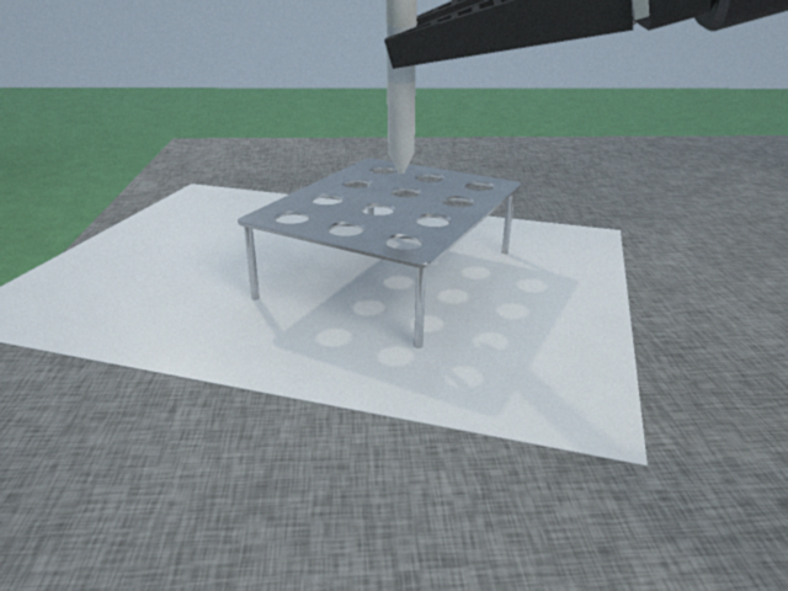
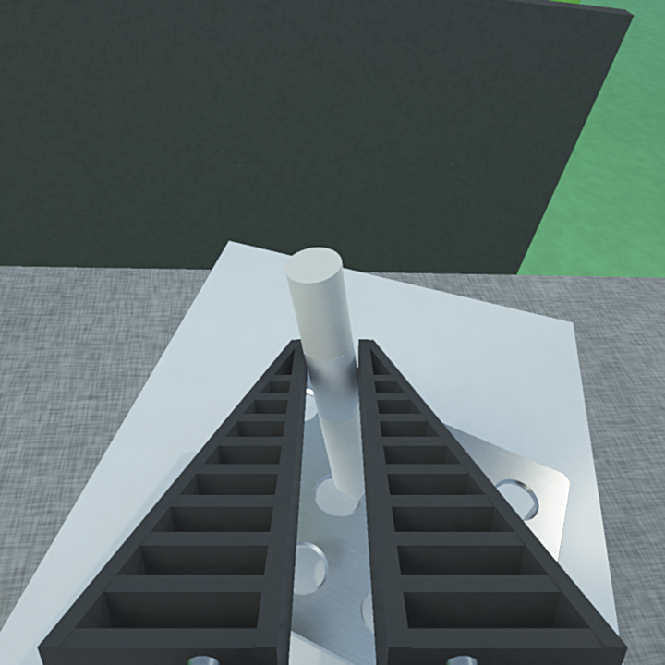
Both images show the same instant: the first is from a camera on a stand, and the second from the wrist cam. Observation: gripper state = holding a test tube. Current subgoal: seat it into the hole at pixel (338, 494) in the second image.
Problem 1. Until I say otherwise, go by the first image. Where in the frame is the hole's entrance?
(378, 208)
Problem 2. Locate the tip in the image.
(401, 172)
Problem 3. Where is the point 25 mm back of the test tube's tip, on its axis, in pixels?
(401, 132)
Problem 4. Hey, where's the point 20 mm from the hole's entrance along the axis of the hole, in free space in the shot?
(378, 176)
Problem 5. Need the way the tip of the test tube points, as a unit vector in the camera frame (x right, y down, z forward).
[0.01, 0.73, 0.68]
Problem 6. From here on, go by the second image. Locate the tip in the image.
(356, 495)
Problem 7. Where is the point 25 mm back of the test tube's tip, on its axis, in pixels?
(349, 459)
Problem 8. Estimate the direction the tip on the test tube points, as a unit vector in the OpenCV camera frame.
[0.13, 0.71, 0.69]
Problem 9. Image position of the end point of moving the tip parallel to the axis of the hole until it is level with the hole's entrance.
(347, 523)
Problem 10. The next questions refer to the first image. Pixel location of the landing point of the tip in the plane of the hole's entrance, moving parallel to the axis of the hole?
(400, 207)
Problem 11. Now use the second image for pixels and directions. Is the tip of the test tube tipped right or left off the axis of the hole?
Right
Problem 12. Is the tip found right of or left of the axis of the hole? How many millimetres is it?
Right, 7 mm
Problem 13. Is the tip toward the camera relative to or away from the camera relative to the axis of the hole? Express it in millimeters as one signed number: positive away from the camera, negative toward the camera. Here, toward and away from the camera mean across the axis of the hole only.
-12
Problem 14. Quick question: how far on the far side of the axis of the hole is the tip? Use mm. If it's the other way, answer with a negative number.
-12
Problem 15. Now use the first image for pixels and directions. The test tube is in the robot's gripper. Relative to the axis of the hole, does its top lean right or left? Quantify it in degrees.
Left, 1.3°
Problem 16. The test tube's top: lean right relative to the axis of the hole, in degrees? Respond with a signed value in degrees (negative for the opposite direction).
-1.3
